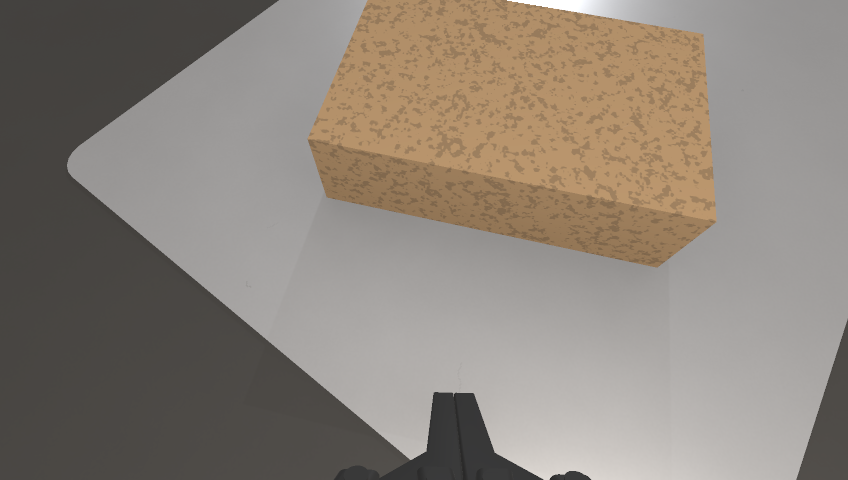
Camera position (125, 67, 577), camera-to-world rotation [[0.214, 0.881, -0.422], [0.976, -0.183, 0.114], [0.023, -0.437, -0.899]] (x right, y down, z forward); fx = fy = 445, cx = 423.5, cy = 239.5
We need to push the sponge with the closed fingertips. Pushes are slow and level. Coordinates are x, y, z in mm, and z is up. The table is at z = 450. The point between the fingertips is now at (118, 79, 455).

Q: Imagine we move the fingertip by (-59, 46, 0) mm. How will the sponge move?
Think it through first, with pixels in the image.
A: The push goes from (452, 413) to (547, 192).
In the image, it goes mostly up.
The center of mass is at (511, 117). Projected to the push's height, it's at (505, 137).
The push's line passes right of the center of mass.
Pushing up, right of the center of mass, turns it counterclockwise.
Answer: It slides, and turns counterclockwise by about 15° (seen from above).
